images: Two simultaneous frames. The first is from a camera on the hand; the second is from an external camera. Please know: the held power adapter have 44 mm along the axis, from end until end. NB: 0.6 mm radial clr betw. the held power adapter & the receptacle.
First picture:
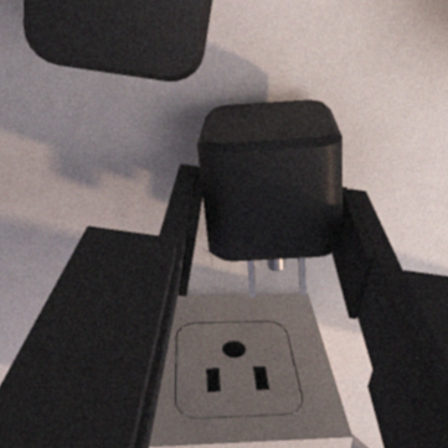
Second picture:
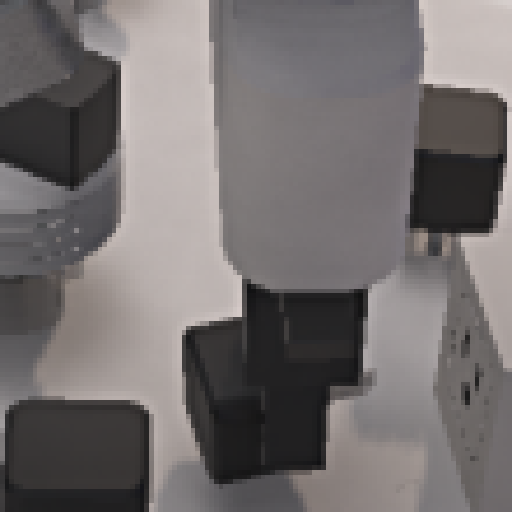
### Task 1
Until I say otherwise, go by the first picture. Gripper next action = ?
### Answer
Swing the held power adapter's tail end 7° to the right and 3° nearer to the camera, pivoting on its tip. Roll it 7° anticlockwise, as seen from its tail end. Move the held power adapter 0.009 m to the left and 0.007 m nearer to the camera. Then push it straight in.
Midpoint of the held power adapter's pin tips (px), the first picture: (277, 279)
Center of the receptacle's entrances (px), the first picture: (235, 364)
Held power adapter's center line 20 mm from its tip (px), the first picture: (273, 211)
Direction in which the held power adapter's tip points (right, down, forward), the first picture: [0.07, 0.92, 0.39]
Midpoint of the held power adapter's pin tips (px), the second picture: (365, 371)
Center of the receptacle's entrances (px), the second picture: (469, 376)
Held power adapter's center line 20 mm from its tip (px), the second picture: (290, 387)
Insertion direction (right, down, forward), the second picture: [0.96, -0.07, 0.26]
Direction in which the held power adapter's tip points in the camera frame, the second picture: [0.94, -0.20, 0.29]
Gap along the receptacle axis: 0.024 m
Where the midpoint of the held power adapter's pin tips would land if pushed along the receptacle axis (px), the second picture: (457, 365)
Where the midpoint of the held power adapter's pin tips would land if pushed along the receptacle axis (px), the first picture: (270, 348)
